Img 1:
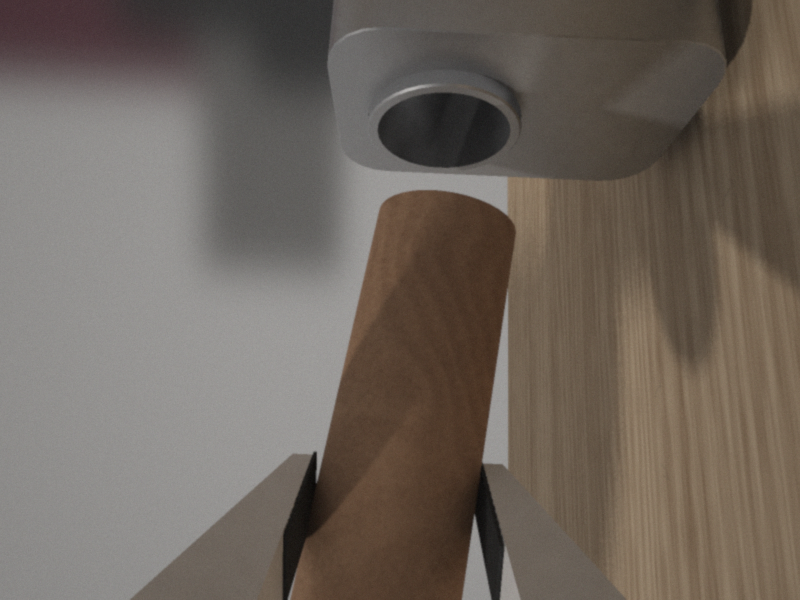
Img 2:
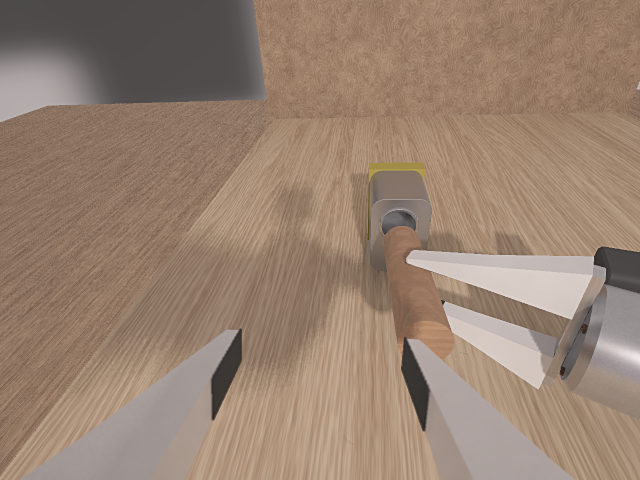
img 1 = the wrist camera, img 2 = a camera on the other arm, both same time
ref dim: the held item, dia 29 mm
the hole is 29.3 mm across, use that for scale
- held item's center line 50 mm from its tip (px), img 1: (400, 467)
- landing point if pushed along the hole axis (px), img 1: (449, 134)
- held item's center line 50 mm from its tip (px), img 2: (408, 274)
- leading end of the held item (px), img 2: (401, 242)
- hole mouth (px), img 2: (398, 226)
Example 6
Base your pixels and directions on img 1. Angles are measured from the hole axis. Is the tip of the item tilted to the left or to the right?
The tip is tilted to the right.
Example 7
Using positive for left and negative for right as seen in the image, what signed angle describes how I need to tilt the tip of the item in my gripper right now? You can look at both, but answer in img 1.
8°
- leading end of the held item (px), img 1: (446, 225)
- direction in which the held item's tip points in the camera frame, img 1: [0.19, -0.93, 0.30]
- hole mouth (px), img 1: (443, 134)
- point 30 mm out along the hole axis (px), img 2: (401, 246)
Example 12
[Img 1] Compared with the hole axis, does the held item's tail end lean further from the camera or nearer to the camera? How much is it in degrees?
nearer, 1 deg
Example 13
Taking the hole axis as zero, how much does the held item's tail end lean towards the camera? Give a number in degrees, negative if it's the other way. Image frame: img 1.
1
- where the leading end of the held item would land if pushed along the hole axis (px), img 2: (398, 227)
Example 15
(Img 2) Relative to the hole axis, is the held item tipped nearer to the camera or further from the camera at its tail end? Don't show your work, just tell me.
nearer
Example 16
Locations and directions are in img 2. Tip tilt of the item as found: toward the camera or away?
As found, the tip is tilted 8° away from the camera.
